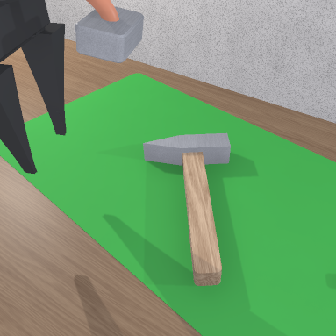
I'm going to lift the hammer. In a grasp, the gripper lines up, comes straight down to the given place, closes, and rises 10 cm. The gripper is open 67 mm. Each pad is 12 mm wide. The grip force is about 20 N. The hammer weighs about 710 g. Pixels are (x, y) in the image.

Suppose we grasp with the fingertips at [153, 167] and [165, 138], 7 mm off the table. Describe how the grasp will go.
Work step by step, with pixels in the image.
Way in: clear.
The fingers overlap it by 23 mm from their tips.
Width at the pads: 15 mm
Once gripped, the pads press on it about 15° from head-on.
Weight: about 710 g
Center of mass: [194, 154], 51 mm horizontally from the middle of where it's gripped
That's more twist than the pads can resist.
Answer: It swings in the fingers, since they grip too far from its center of mass.
